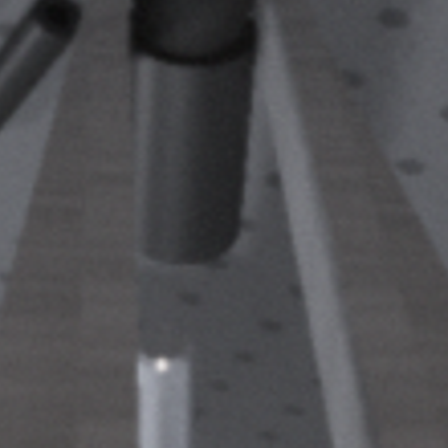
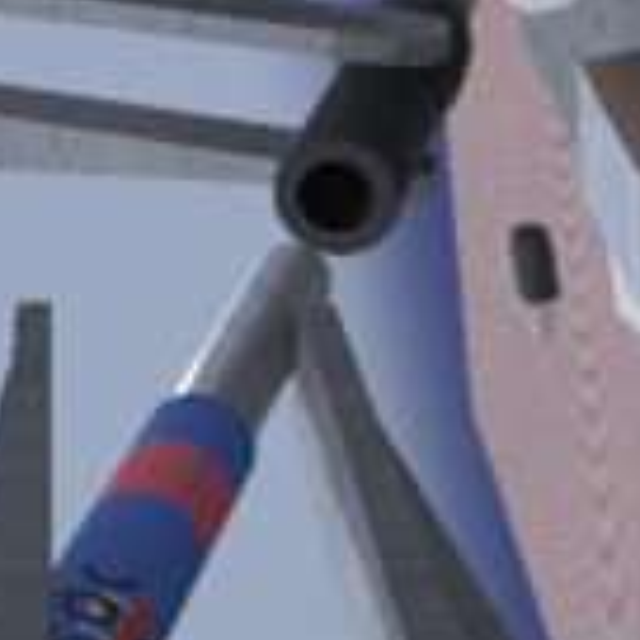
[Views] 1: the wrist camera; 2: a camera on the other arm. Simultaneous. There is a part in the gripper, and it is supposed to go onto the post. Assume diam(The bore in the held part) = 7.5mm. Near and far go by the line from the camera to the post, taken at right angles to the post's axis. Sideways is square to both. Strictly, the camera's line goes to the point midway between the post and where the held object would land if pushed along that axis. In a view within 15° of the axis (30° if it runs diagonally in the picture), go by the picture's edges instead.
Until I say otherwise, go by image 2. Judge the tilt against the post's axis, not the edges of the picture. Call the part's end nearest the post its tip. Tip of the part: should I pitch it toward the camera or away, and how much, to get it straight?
Toward, 2°
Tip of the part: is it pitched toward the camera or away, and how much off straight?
Away, 2°
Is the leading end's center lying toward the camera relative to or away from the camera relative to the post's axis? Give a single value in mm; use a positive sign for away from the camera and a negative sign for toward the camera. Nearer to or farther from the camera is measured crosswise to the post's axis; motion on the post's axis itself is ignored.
-1.8
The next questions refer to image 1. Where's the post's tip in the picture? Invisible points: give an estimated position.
(161, 340)
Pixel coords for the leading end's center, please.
(179, 224)
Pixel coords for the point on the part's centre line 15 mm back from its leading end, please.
(186, 106)
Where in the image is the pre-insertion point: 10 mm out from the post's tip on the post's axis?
(161, 271)
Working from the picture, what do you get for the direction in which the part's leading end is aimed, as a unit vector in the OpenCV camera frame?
[0.00, 0.85, 0.52]
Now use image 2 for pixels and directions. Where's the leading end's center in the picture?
(335, 197)
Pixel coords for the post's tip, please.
(295, 277)
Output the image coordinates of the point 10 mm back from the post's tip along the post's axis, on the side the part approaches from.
(317, 237)
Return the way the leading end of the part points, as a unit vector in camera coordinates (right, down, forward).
[-0.33, 0.44, -0.83]
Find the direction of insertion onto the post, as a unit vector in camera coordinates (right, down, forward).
[-0.33, 0.41, -0.85]
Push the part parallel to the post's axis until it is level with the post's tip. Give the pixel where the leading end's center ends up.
(299, 258)
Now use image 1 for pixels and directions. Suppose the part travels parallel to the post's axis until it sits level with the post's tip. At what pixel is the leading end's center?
(178, 338)
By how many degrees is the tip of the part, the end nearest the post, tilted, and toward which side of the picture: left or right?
2° to the left
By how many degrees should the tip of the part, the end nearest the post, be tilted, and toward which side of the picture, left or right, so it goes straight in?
2° to the right
